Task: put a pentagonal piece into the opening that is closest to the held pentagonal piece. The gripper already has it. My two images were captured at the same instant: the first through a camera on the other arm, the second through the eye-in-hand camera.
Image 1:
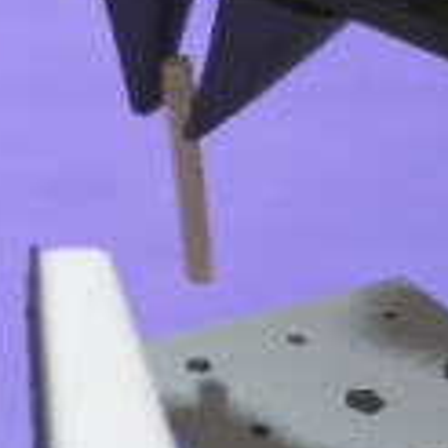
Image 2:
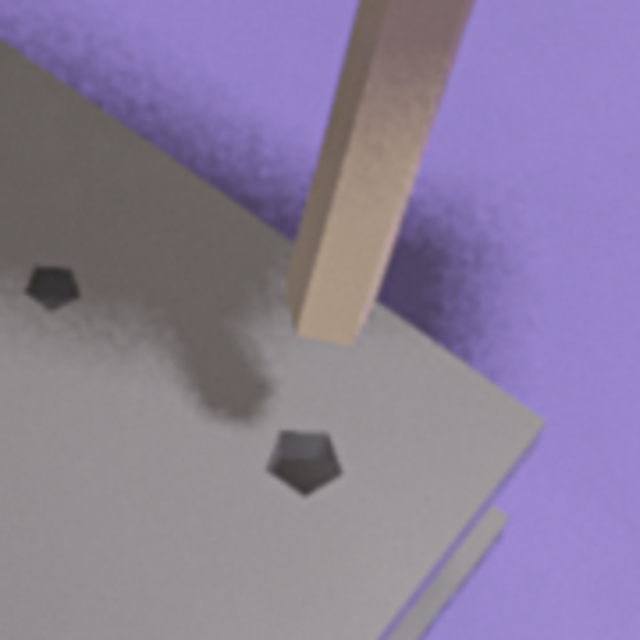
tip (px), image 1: (200, 277)
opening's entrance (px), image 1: (198, 365)
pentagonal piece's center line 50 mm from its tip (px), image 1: (179, 90)
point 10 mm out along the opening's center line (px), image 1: (200, 332)
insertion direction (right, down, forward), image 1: [0.03, 0.90, 0.42]
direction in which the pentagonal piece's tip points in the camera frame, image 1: [0.17, 0.89, 0.42]
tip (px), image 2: (326, 310)
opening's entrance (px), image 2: (304, 461)
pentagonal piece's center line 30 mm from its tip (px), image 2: (406, 45)
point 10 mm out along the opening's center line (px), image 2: (309, 411)
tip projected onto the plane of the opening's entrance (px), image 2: (311, 454)
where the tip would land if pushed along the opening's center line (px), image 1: (195, 366)
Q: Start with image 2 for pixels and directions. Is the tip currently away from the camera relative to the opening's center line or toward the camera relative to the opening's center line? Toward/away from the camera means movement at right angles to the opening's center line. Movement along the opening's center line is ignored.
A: away
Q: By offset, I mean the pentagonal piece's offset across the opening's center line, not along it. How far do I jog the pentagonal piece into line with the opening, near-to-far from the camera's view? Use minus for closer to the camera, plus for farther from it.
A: -0.8 mm
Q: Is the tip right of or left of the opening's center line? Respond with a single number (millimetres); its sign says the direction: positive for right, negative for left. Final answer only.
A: 0.5
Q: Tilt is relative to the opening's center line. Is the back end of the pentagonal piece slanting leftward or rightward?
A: It slants rightward.
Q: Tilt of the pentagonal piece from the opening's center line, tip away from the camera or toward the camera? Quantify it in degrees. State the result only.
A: toward, 4.9°
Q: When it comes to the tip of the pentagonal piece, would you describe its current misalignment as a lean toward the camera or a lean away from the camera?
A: Toward
